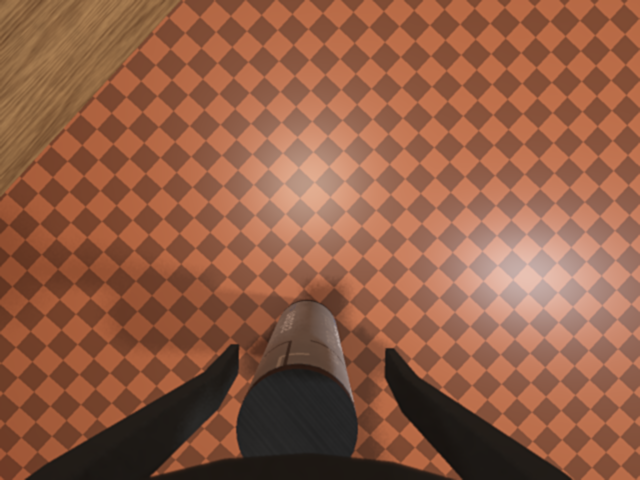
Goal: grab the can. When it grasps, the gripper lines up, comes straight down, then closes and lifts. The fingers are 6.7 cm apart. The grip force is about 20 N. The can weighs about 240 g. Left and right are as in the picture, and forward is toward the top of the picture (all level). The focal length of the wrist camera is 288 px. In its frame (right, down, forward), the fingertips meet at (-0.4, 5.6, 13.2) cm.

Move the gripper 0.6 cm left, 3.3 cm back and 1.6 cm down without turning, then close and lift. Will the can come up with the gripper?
Yes.
